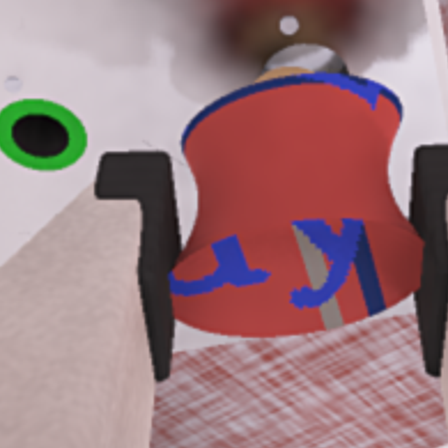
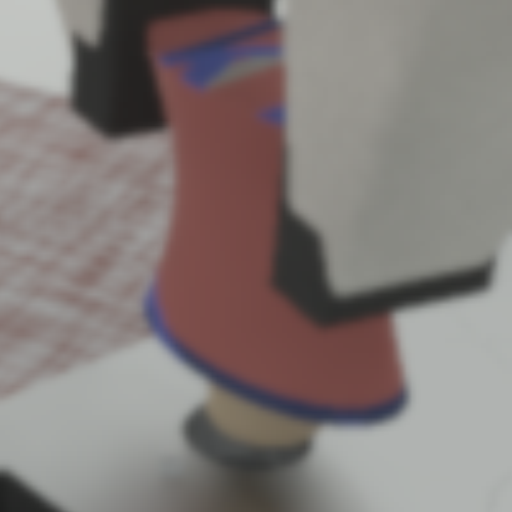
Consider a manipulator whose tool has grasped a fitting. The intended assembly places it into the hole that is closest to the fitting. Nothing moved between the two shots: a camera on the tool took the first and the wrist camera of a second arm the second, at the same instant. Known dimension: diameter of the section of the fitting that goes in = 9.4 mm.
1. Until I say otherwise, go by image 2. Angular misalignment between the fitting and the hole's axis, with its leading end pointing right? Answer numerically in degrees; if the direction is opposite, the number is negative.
2
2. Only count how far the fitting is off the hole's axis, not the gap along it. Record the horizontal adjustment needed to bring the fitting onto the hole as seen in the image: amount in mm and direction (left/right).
1.3 mm left
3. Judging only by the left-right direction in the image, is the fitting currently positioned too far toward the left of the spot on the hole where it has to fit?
No
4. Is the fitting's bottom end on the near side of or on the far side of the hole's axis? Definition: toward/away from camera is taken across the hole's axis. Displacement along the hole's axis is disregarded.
near side
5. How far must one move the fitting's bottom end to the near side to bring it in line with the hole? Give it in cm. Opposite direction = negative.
-0.13
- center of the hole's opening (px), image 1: (305,81)
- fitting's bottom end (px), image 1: (289,100)
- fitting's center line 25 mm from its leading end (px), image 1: (294,257)
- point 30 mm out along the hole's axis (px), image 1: (314,280)
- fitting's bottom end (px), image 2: (268,410)
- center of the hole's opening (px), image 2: (248,432)
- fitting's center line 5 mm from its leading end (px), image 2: (272,354)
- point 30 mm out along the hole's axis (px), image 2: (284,70)
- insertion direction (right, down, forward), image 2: [-0.04, 0.75, 0.66]
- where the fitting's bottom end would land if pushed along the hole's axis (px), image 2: (265,444)
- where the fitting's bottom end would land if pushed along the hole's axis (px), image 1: (289,84)
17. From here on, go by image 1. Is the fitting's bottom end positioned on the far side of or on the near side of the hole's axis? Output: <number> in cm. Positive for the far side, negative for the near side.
0.03
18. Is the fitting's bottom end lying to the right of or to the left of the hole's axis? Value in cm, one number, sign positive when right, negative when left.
-0.18
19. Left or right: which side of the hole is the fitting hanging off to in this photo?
left
